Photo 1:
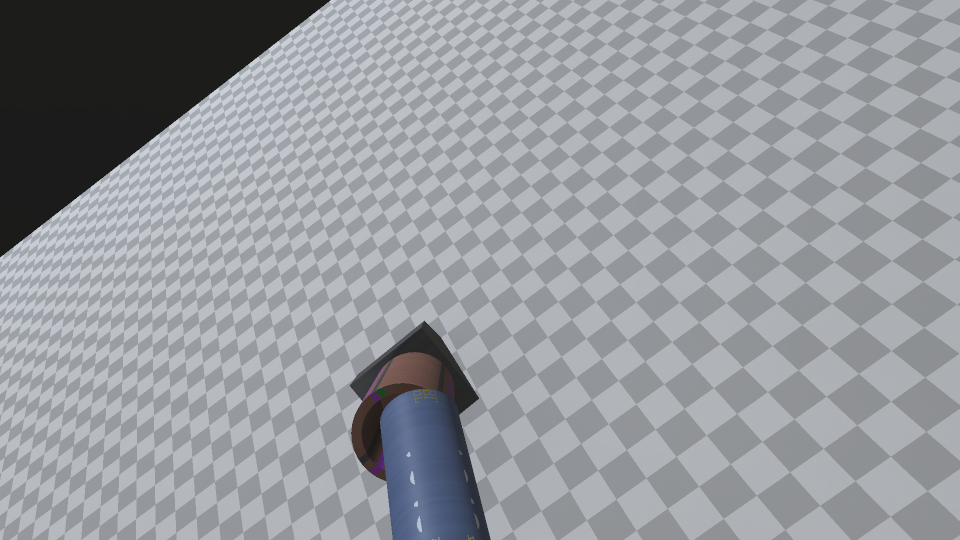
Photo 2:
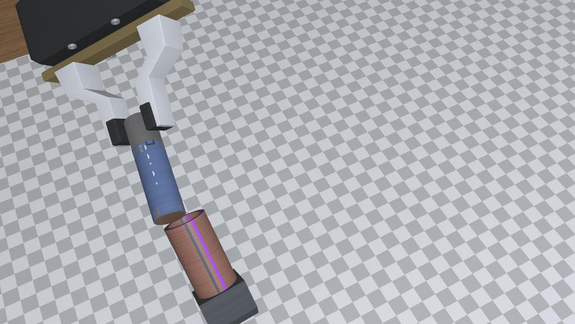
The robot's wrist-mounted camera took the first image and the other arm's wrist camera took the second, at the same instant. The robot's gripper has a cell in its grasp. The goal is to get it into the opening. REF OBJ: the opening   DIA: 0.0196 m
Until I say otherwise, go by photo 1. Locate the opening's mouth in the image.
(402, 433)

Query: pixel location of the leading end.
(419, 418)

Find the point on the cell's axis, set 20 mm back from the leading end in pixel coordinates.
(431, 484)

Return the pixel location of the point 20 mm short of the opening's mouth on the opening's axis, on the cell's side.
(394, 461)

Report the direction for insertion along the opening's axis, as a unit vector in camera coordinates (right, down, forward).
[-0.03, -0.05, 1.00]

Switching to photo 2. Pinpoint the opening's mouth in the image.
(184, 219)

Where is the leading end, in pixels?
(170, 218)

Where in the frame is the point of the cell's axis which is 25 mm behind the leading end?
(157, 178)

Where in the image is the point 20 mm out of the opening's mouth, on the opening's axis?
(168, 187)

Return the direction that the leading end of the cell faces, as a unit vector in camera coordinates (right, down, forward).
[0.36, 0.86, -0.35]

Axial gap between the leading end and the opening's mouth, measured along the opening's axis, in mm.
4.4 mm

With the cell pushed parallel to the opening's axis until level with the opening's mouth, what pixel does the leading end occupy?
(173, 225)

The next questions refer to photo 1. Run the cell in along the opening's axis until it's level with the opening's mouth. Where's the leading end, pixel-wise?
(420, 413)

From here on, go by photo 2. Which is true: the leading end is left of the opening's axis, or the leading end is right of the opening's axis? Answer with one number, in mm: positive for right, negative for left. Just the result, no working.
-6.5

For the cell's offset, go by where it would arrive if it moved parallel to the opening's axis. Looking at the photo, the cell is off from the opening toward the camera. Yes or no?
Yes

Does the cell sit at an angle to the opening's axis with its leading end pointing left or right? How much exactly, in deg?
8° left

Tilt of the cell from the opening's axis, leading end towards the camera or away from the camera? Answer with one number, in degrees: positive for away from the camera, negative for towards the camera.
-29

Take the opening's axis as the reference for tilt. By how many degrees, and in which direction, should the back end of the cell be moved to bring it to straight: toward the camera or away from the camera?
29°, toward the camera

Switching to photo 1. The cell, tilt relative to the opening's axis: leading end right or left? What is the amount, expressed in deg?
17° left

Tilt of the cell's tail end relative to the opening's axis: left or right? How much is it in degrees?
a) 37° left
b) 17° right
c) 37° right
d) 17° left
b
